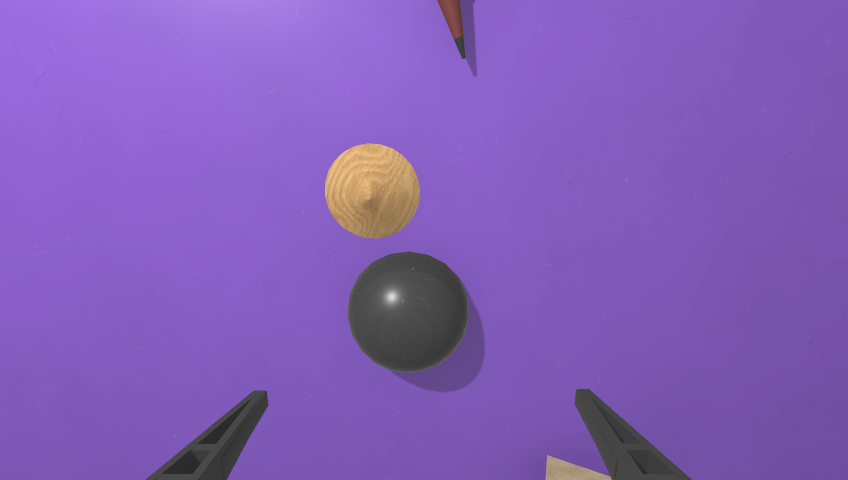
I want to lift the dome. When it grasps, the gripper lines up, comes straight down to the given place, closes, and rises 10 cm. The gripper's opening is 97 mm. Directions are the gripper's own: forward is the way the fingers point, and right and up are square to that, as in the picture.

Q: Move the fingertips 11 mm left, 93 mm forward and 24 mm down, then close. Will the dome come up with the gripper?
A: No
